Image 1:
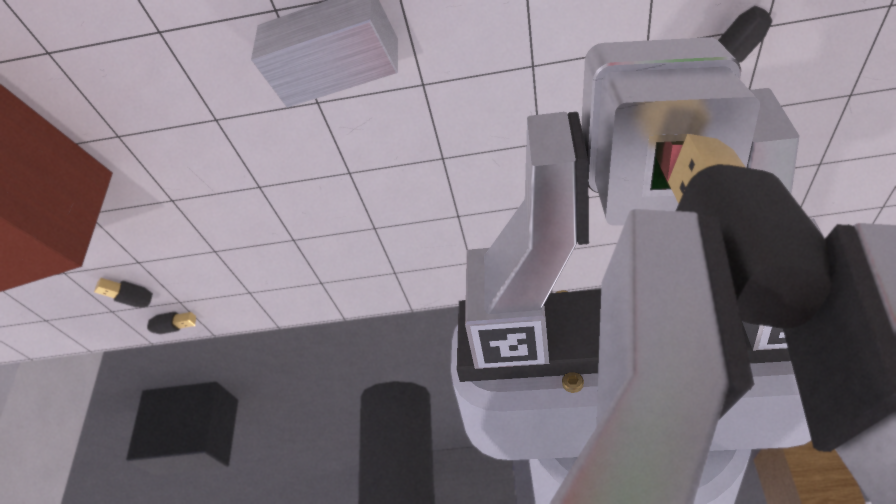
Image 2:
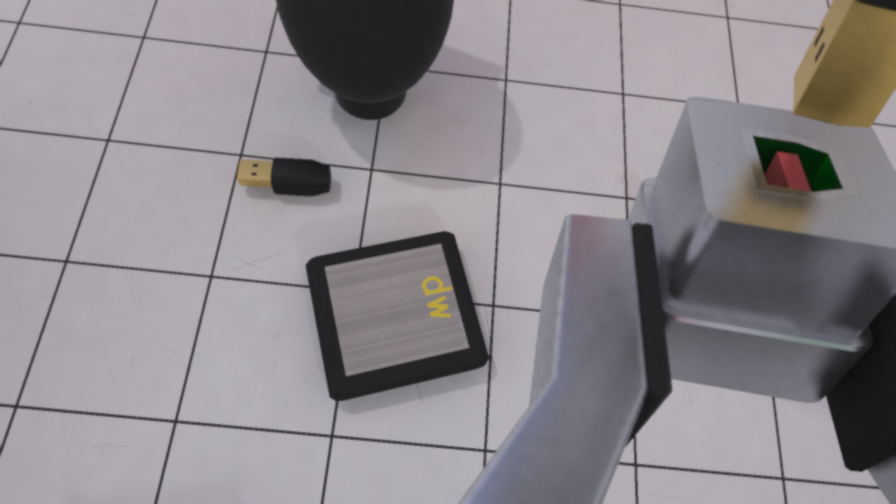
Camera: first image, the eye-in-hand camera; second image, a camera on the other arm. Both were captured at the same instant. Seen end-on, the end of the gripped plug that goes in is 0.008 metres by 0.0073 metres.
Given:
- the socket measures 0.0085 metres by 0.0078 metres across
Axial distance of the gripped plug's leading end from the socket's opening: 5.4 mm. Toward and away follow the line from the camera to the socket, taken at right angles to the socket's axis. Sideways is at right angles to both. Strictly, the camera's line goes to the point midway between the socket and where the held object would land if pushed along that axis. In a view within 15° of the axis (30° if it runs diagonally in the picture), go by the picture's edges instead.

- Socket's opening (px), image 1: x=678, y=165
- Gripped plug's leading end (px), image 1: x=701, y=161
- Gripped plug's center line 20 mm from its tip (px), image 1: x=746, y=237
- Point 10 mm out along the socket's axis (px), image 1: x=695, y=197
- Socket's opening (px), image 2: x=797, y=165
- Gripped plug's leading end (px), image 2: x=829, y=104
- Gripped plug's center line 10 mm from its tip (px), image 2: x=884, y=10
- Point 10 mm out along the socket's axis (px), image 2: x=846, y=80
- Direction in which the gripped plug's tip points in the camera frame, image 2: [-0.08, 0.69, 0.72]
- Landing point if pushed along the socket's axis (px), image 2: x=804, y=148
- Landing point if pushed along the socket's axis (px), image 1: x=691, y=145
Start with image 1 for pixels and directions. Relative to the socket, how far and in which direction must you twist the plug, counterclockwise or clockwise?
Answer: Twist it 13° counterclockwise.
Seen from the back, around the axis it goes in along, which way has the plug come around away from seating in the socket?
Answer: Clockwise
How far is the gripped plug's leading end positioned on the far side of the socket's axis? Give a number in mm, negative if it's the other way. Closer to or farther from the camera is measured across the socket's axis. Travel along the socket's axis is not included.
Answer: -2.1
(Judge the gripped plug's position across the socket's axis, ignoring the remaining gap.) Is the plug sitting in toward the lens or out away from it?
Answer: in
